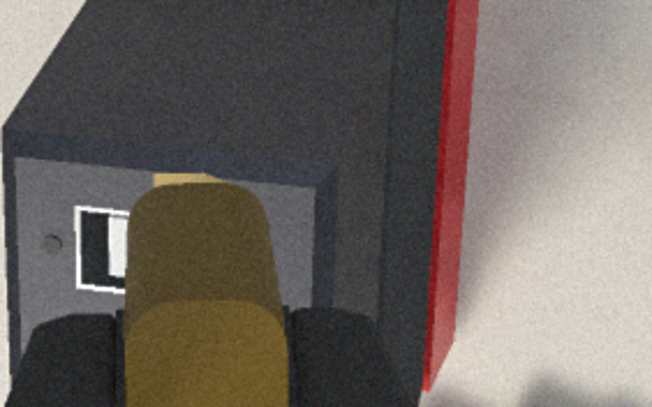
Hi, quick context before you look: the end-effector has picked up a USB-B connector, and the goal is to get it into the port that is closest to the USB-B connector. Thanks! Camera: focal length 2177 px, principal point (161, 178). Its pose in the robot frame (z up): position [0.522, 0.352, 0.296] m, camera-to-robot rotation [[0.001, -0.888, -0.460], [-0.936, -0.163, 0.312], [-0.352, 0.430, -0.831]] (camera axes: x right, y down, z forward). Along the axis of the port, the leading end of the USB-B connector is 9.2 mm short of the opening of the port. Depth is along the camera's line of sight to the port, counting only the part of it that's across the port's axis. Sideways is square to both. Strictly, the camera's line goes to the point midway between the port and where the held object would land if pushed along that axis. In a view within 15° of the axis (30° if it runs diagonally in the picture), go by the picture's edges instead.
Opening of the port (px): (118, 251)
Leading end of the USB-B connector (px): (195, 214)
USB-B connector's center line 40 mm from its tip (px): (206, 386)
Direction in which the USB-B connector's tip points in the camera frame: [-0.01, -0.30, 0.96]
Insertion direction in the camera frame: [0.22, -0.45, 0.87]
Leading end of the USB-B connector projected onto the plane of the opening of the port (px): (215, 169)

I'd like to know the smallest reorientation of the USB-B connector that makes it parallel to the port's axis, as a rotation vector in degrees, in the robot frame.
[-13, -10, -1]

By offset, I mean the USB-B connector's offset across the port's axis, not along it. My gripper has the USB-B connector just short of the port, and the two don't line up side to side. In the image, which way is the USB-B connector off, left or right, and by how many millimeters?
Right, 5.0 mm

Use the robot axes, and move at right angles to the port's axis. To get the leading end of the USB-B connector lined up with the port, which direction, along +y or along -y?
+y

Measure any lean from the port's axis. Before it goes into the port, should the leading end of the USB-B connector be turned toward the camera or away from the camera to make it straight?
toward

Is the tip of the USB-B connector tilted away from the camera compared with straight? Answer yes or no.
yes

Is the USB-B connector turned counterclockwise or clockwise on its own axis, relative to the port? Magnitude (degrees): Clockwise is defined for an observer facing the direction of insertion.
Counterclockwise, 3°

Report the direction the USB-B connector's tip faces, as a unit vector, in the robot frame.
[-0.18, 0.35, -0.92]

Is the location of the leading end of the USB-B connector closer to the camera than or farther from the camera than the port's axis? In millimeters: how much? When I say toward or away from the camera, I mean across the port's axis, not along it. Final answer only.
Closer, 12.8 mm

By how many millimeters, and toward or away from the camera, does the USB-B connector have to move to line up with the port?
12.8 mm away from the camera.

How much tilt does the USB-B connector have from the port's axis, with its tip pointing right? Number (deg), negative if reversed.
-8
